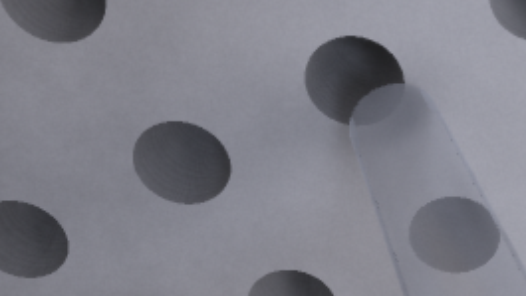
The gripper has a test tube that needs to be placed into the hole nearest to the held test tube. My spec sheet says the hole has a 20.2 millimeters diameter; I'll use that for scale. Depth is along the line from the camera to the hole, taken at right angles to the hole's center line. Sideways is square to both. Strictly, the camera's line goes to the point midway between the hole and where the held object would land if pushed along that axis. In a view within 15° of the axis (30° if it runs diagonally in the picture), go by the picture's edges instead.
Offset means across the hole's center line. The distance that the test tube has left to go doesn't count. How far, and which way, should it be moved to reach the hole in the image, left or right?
10 mm left

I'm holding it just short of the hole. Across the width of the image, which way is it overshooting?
To the right.

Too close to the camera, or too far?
Too far.

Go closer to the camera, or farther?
Closer.

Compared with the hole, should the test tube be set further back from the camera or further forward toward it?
Further forward

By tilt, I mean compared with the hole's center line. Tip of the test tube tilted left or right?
Left

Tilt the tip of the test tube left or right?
Right

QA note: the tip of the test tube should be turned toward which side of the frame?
Right
